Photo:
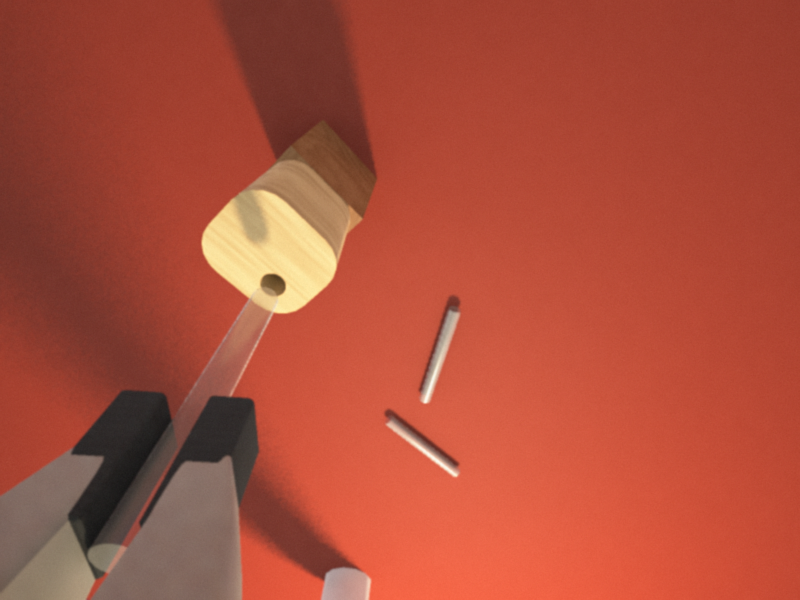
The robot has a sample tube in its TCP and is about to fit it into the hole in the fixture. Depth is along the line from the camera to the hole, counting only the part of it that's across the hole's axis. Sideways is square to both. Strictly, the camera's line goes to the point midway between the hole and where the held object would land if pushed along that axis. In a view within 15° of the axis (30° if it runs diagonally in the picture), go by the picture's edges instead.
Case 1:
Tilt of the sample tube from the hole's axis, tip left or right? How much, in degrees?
0°
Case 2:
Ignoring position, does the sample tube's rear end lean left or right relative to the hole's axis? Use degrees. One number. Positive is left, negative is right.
0
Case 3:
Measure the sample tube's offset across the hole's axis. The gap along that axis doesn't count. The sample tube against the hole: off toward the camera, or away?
toward the camera
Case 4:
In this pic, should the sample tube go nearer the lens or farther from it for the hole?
Farther
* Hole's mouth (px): (273, 285)
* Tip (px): (265, 297)
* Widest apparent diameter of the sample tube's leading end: 24 px
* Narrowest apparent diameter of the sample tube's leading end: 19 px
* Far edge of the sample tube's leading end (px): (261, 306)
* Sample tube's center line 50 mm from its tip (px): (207, 400)
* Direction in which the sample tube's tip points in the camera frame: [-0.01, -0.48, 0.88]
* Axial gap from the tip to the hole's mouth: 10.8 mm
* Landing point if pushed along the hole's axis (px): (274, 283)
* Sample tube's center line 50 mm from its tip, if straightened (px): (207, 400)
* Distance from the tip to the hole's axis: 0.9 mm
